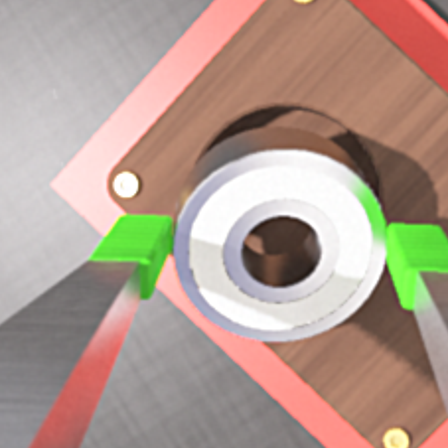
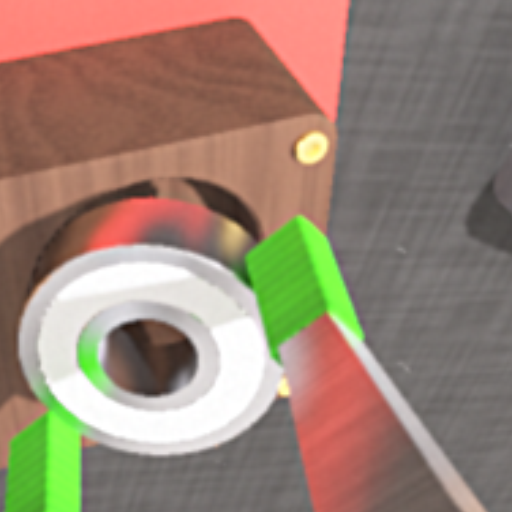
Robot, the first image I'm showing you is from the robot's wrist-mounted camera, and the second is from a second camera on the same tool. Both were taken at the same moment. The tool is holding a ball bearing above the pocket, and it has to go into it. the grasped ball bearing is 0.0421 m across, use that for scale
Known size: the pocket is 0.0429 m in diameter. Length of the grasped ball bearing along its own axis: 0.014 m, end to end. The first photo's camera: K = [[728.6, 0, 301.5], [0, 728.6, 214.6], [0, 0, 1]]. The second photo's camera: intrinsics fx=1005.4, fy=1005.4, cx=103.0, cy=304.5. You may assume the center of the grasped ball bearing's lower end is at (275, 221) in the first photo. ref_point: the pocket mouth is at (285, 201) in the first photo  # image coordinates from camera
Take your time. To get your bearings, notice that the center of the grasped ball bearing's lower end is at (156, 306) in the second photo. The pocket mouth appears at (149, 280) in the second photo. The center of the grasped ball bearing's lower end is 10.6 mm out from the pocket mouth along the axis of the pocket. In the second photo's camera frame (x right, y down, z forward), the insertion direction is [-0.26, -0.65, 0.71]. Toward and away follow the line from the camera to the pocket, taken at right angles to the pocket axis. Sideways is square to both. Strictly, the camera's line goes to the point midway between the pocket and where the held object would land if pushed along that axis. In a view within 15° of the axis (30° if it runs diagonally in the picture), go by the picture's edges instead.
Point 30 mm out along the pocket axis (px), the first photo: (270, 208)
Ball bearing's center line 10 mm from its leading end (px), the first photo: (279, 243)
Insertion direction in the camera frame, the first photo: [0.07, -0.07, 1.00]
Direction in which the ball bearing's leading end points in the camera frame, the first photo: [-0.13, -0.42, 0.90]
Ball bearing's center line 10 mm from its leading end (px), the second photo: (150, 343)
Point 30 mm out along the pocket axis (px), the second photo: (205, 401)
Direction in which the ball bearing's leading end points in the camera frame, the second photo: [0.14, -0.59, 0.80]
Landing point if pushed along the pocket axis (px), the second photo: (138, 267)
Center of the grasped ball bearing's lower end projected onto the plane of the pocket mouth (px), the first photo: (280, 218)
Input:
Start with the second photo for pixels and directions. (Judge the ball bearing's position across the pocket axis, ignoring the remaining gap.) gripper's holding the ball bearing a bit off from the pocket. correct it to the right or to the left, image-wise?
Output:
to the right
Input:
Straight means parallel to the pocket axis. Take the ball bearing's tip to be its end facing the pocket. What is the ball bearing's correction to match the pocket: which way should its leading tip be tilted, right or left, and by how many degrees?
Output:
Left, 19 degrees
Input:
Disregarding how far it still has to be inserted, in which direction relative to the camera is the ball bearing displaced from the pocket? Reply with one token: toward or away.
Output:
toward
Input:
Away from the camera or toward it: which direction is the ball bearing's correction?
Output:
Away from the camera.
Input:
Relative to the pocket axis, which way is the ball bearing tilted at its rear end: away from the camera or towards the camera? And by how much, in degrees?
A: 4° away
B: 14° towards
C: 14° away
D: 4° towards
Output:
B
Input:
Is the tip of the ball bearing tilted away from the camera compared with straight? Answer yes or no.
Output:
yes
